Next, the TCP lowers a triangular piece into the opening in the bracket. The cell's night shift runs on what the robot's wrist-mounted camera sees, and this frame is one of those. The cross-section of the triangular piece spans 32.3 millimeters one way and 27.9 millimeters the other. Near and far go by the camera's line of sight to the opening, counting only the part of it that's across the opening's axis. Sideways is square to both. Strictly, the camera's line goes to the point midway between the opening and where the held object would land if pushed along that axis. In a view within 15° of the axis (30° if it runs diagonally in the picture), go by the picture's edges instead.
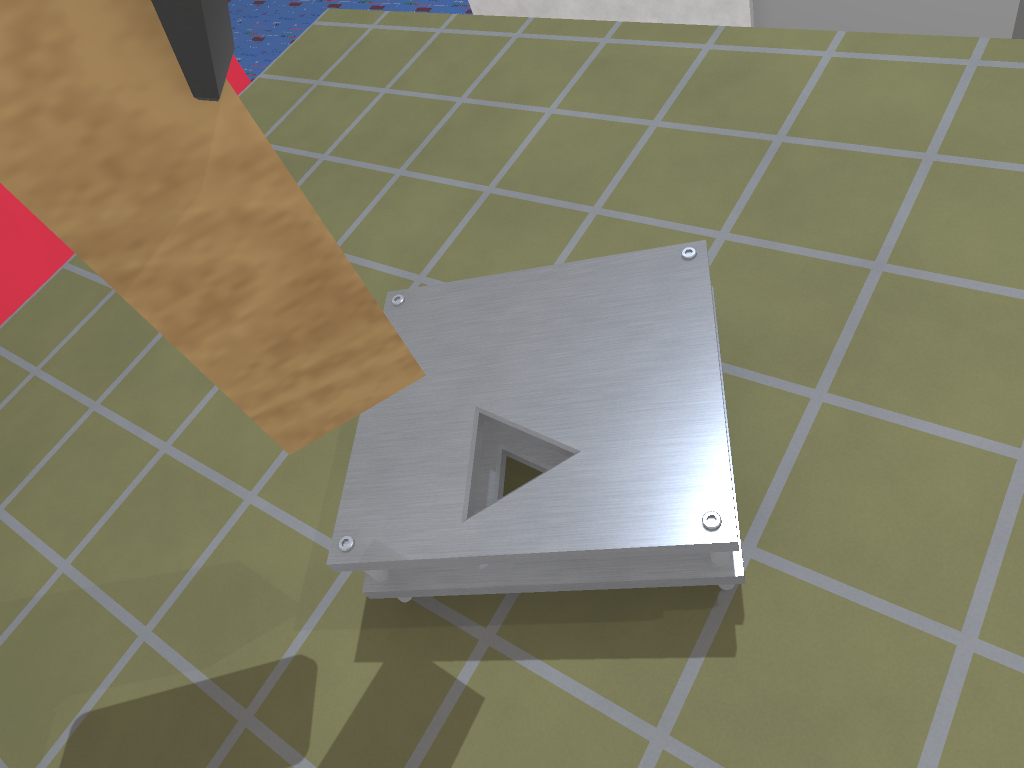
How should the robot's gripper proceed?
Move the triangular piece 20.6 mm right and 2.8 mm away from the camera. Then guide it straight in.
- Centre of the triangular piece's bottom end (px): [346, 385]
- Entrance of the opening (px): [505, 458]
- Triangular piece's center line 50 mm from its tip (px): [204, 214]
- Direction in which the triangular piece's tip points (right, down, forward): [0.29, 0.57, 0.77]
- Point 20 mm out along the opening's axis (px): [481, 421]
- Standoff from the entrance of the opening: 61.3 mm
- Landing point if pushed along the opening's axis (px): [450, 509]
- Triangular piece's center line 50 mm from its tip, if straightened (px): [203, 214]
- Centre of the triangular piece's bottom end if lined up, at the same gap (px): [419, 322]
